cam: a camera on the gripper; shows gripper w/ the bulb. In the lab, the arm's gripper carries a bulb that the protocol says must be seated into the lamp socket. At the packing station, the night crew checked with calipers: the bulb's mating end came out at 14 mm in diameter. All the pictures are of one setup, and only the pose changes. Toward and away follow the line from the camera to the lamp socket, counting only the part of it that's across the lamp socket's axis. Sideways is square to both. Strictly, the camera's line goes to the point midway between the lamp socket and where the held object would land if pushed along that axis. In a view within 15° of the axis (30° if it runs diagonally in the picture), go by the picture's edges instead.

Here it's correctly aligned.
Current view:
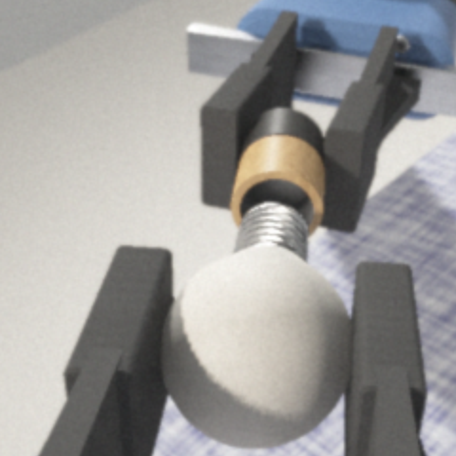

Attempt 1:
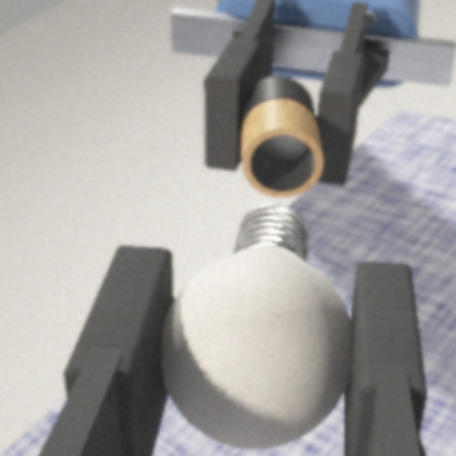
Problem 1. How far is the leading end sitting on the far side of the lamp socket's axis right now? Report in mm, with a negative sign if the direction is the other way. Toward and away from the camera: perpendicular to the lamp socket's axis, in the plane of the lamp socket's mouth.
-2.6
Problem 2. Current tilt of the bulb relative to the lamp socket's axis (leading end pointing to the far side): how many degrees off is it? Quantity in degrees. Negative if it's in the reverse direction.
1
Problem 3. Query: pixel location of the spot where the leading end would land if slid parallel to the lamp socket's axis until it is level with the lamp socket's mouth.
x=270, y=154

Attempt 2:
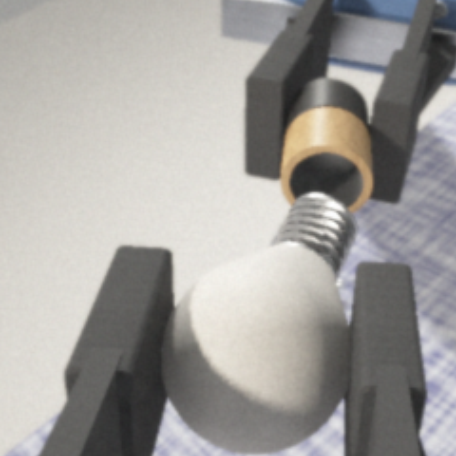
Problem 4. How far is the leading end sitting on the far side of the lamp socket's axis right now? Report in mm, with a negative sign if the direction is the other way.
0.0
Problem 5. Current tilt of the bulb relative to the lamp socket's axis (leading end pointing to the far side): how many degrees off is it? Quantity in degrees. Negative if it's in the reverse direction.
-8
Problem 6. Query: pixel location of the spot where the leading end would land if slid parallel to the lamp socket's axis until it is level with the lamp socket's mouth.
x=326, y=183

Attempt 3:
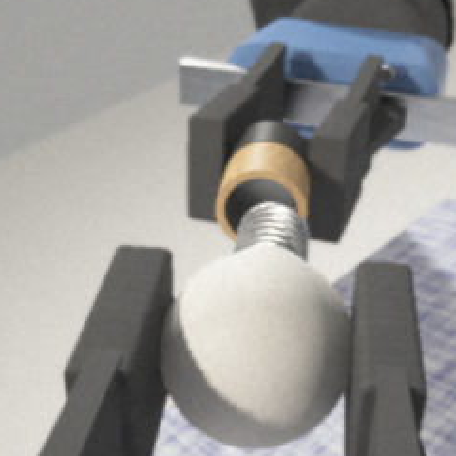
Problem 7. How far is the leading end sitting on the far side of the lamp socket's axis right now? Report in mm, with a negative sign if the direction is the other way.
-0.7
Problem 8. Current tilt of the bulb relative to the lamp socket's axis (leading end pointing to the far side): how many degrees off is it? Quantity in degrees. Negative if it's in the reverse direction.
-7
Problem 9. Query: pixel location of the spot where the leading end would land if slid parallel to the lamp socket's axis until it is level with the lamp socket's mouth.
x=277, y=211

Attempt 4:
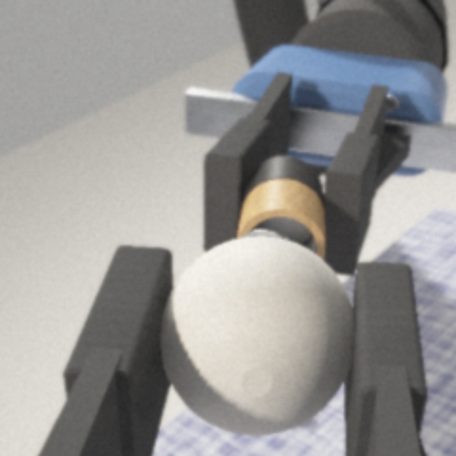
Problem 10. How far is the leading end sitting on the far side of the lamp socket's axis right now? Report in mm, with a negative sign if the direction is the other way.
-1.9
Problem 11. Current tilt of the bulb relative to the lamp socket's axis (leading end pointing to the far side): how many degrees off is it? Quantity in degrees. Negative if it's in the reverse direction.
10
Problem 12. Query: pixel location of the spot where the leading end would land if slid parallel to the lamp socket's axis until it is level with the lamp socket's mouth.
x=265, y=239

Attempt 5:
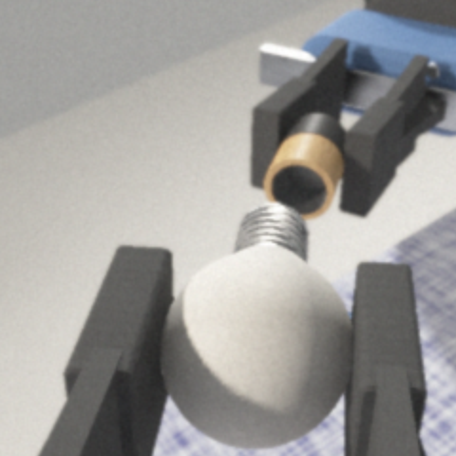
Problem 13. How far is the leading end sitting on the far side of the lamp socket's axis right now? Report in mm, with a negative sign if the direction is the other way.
-18.6
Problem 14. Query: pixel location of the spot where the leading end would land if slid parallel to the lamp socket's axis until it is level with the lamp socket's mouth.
x=319, y=129
